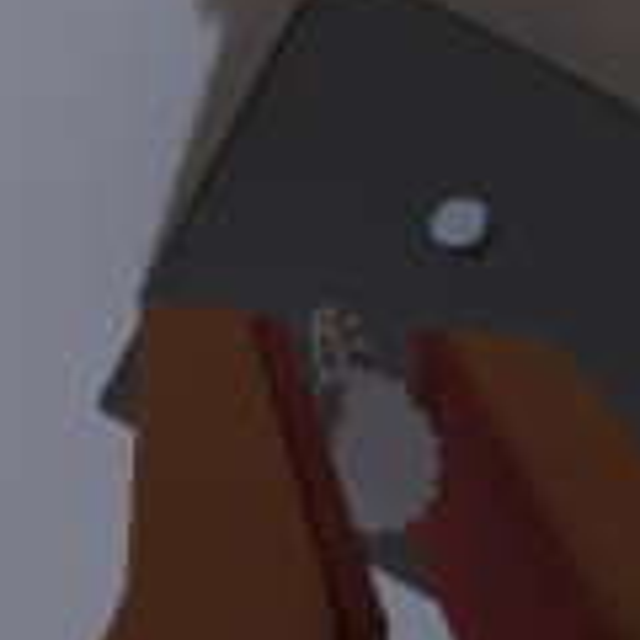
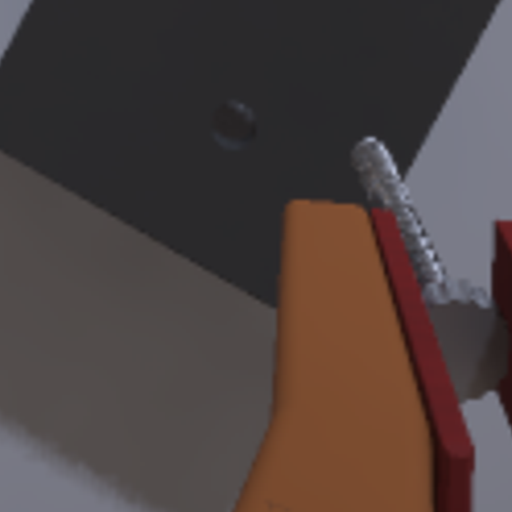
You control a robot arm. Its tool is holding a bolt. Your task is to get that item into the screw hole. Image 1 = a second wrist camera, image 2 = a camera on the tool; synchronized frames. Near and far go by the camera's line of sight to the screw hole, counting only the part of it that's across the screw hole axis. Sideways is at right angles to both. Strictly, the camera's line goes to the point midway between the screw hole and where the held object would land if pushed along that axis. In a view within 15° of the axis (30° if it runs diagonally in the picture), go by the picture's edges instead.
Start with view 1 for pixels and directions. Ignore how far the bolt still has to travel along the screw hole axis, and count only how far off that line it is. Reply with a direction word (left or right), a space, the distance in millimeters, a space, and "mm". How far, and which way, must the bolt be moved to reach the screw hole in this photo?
right 10.5 mm

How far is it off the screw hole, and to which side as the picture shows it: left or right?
10.5 mm to the left

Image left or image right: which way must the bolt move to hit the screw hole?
Image right

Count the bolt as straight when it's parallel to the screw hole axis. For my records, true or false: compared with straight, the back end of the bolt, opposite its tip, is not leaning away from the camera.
True

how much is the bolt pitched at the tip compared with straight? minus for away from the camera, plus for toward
-10°
